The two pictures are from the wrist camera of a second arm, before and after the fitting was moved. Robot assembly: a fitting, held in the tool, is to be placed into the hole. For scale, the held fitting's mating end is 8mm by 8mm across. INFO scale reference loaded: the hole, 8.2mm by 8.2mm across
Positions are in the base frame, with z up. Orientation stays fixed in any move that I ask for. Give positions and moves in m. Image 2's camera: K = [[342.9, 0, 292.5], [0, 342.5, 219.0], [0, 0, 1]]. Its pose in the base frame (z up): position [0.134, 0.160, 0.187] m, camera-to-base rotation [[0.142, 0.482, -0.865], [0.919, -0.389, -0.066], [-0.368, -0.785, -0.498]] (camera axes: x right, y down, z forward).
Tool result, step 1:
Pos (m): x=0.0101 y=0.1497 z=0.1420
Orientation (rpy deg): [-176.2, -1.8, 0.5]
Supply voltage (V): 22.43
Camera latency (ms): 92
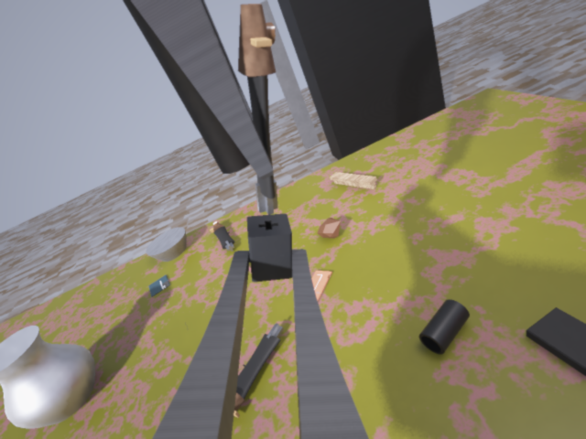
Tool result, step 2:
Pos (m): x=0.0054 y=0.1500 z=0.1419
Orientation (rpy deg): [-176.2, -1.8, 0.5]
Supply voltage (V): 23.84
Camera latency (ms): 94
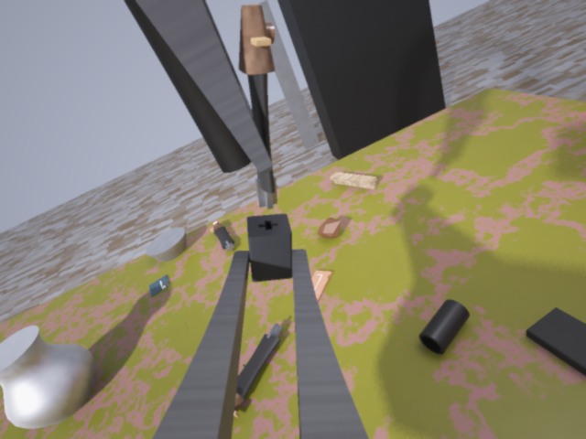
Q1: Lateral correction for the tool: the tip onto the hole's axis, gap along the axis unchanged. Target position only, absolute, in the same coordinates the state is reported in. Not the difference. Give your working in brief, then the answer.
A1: Now at x=0.0054 y=0.1500 z=0.1419
Move by x=-0.0019 y=-0.0001 z=0.0000
x: 0.0054 - 0.0019 = 0.0035
y: 0.1500 - 0.0001 = 0.1499
z: 0.1419 + 0.0000 = 0.1419
Answer: x=0.0035 y=0.1499 z=0.1419
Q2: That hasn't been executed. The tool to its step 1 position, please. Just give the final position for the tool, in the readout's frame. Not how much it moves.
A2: x=0.0101 y=0.1497 z=0.1420
